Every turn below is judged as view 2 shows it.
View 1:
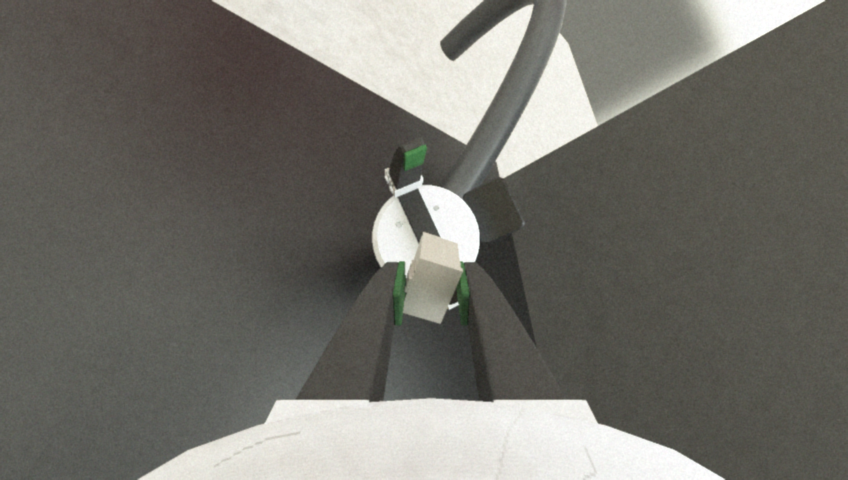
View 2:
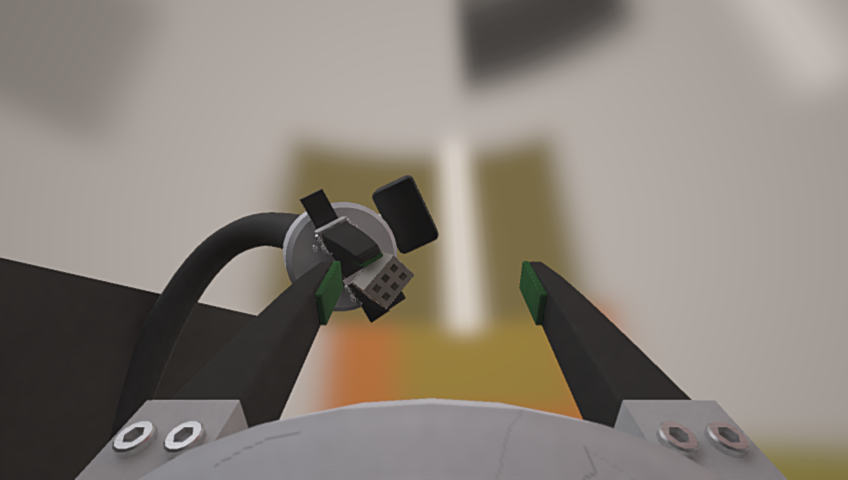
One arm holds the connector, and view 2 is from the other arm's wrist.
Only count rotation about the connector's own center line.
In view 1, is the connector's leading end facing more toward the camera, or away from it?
away
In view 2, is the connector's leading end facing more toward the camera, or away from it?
toward
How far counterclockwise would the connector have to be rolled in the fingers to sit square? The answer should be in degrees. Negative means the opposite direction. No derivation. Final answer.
-19
